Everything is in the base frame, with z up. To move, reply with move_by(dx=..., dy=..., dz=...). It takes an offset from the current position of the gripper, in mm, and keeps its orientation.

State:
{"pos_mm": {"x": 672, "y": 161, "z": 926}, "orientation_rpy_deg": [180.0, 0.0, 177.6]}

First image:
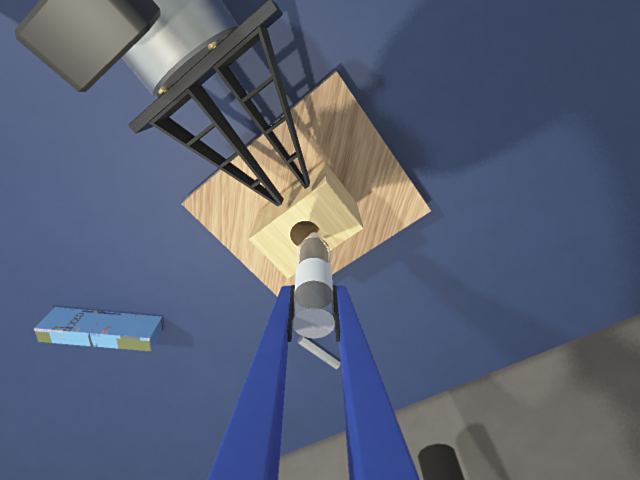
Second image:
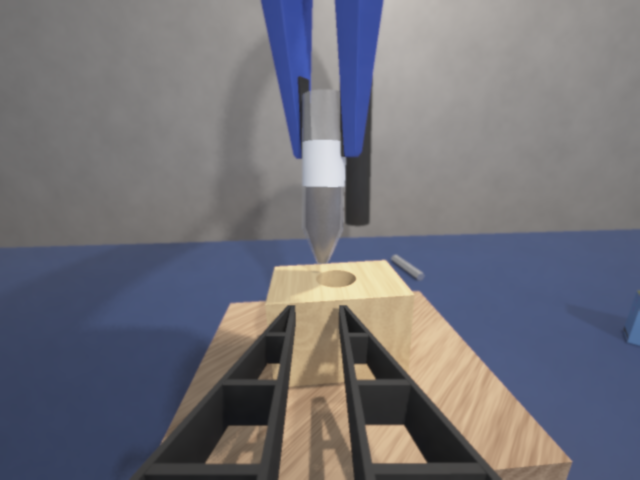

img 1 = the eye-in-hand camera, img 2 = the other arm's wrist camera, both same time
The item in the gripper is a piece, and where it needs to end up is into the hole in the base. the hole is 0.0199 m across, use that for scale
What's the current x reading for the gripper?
672 mm

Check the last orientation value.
[180.0, 0.0, 177.6]
